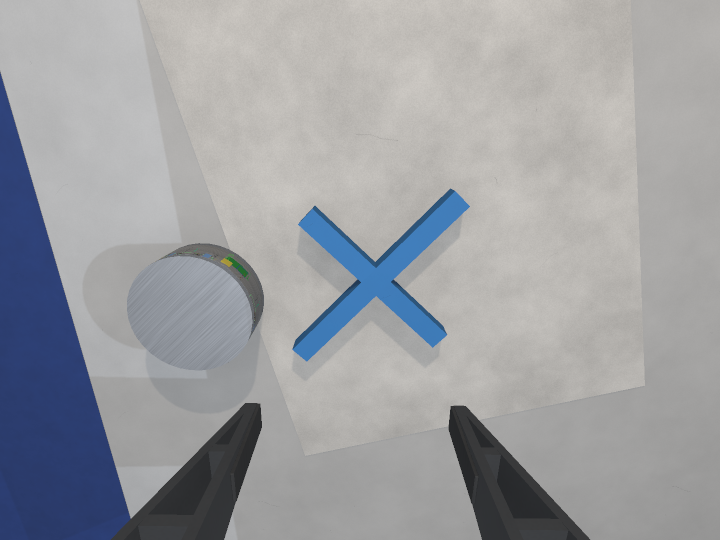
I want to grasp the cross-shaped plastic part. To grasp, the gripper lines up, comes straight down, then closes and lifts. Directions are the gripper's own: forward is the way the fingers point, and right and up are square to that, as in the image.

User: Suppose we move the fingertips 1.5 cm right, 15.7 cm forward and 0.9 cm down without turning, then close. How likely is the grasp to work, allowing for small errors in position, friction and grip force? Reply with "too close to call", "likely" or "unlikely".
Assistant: too close to call
